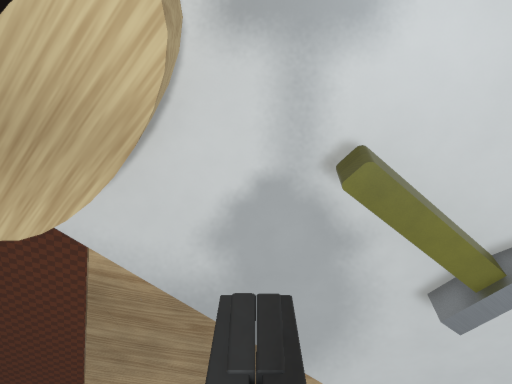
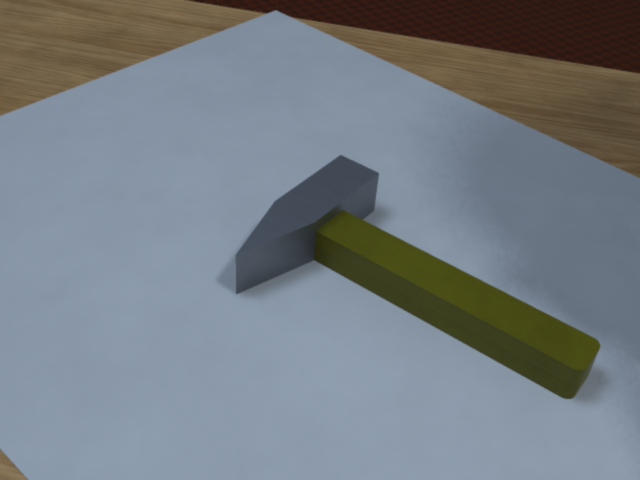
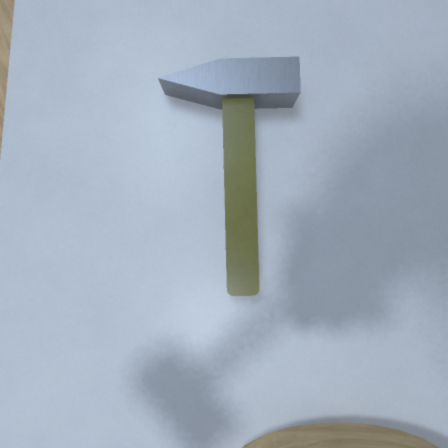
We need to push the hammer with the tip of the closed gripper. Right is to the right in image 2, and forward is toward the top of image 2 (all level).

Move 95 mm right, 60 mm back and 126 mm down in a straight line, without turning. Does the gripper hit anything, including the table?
Yes.
